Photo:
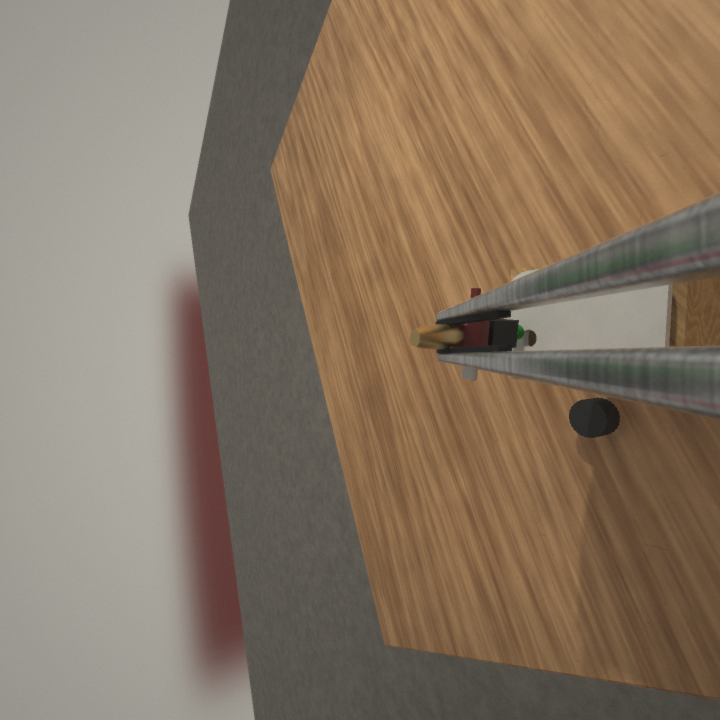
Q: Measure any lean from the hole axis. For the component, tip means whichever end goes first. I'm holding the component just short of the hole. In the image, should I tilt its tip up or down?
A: Down
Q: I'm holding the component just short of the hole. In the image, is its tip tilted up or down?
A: Up
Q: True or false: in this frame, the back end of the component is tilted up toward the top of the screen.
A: False
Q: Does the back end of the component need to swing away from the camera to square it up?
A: Yes
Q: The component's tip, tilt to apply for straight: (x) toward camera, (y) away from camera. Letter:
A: x
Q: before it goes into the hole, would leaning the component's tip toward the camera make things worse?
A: no
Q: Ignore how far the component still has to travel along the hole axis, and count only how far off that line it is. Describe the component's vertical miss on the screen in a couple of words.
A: Too far up
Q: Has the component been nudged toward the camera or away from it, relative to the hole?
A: Away from it
